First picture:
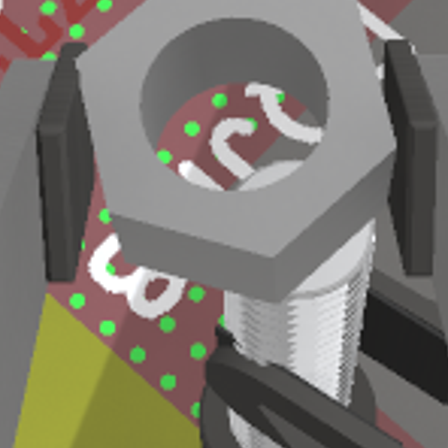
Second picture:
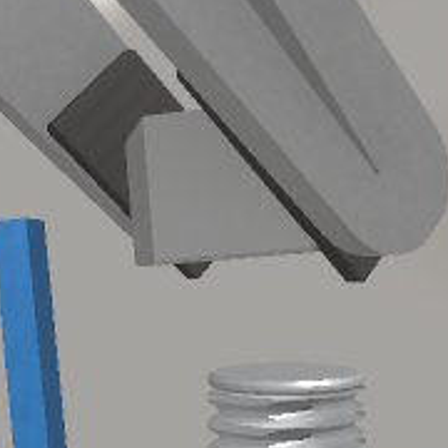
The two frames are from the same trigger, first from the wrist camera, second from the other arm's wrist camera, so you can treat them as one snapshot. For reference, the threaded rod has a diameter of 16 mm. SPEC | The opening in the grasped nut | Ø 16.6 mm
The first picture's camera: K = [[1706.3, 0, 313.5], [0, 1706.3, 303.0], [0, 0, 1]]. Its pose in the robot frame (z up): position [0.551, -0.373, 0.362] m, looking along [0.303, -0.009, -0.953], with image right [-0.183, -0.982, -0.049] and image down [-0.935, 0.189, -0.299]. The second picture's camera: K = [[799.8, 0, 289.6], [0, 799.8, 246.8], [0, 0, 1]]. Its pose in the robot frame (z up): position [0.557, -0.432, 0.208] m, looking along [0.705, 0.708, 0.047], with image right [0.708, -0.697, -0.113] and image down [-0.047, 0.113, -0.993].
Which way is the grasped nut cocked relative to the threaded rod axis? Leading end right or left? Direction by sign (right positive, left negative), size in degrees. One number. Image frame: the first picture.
2

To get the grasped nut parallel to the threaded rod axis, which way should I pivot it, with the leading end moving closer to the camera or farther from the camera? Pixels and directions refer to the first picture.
Closer

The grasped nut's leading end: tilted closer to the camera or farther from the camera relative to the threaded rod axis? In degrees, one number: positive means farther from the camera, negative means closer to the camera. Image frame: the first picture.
4

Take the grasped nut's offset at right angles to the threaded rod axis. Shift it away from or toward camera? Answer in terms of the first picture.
Toward

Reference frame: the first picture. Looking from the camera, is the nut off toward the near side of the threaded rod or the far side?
Far side
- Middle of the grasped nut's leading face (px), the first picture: [242, 162]
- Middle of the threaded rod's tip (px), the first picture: [297, 225]
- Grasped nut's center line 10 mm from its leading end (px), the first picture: [236, 119]
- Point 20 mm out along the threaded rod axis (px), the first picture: [302, 133]
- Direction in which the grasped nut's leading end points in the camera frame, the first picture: [0.01, 0.30, 0.95]
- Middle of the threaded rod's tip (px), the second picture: [285, 371]
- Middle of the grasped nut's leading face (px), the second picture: [266, 255]
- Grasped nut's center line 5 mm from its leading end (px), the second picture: [262, 208]
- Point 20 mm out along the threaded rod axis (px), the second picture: [285, 167]
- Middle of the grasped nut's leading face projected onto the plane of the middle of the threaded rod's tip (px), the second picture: [266, 364]
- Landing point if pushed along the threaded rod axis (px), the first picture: [242, 213]

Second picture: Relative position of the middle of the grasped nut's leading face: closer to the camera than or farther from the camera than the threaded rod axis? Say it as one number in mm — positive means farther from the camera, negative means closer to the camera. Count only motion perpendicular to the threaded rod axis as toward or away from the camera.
5.4
